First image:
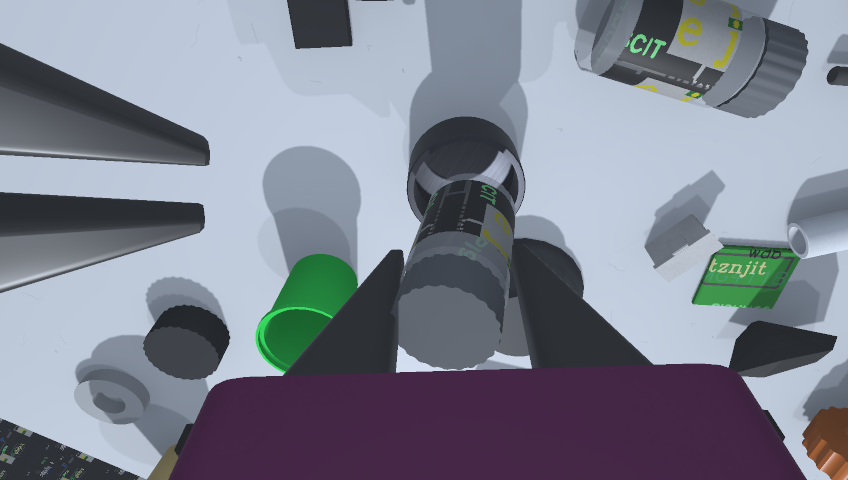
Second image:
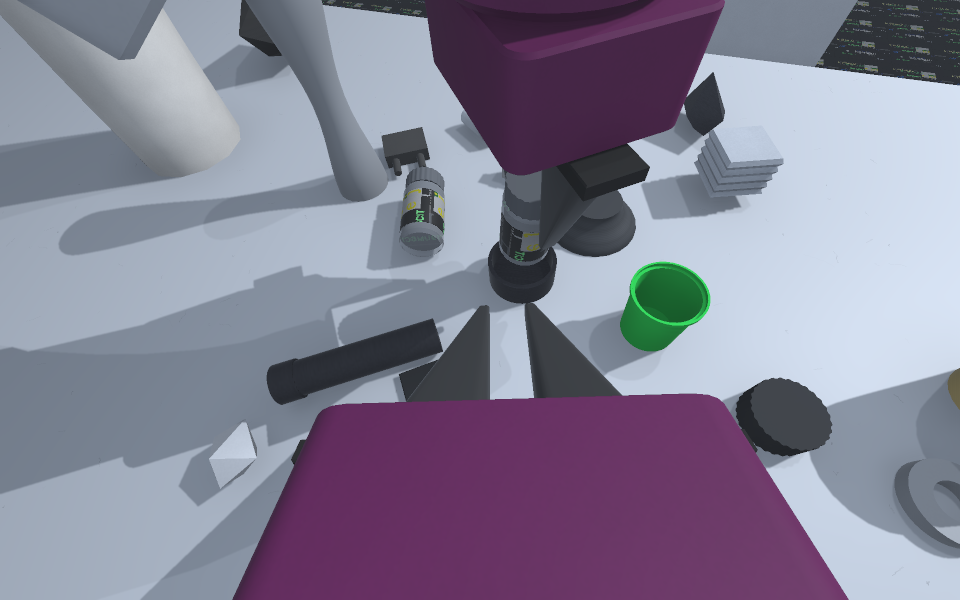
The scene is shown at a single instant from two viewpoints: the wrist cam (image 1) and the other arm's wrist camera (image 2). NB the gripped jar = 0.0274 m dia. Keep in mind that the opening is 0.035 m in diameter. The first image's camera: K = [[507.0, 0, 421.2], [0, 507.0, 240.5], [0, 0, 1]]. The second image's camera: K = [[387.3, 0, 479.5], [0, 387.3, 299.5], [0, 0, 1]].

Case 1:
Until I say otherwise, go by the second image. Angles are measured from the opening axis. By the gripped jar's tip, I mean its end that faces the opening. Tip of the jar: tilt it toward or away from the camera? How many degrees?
Toward, 9°
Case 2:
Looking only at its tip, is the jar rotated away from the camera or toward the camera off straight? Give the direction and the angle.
Away from the camera, 9°
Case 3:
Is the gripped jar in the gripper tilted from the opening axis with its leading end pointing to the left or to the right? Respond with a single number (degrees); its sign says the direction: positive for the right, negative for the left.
-4
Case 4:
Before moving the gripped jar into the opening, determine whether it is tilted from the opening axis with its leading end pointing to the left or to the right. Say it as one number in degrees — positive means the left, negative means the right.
4
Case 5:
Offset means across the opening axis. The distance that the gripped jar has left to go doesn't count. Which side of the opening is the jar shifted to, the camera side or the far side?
The far side, 2.0 mm.
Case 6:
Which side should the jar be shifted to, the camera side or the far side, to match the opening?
The camera side, 2.0 mm.
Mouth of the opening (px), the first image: (465, 190)
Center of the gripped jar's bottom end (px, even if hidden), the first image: (472, 209)
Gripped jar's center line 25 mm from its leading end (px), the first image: (461, 254)
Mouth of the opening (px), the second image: (522, 259)
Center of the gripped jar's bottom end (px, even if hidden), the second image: (523, 245)
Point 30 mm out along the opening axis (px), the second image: (523, 223)
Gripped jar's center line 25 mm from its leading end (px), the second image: (528, 219)
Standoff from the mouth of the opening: 10.3 mm
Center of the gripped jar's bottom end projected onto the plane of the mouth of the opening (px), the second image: (523, 256)
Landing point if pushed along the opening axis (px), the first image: (470, 194)
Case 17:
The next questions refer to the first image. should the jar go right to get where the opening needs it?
no
